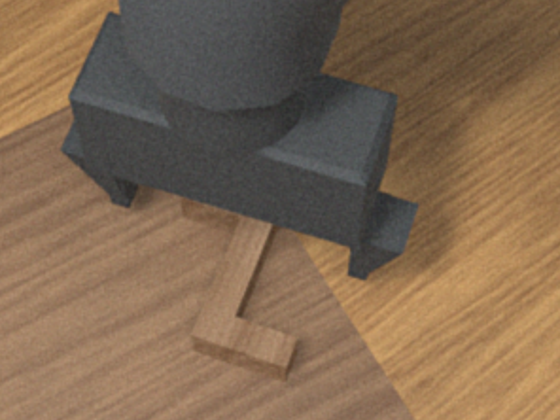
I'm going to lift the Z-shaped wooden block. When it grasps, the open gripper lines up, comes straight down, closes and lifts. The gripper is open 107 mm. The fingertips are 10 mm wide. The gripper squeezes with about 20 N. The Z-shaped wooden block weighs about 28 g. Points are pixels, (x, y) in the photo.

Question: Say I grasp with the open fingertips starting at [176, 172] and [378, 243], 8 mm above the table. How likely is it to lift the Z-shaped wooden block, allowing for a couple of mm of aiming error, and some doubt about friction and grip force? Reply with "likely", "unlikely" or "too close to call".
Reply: too close to call
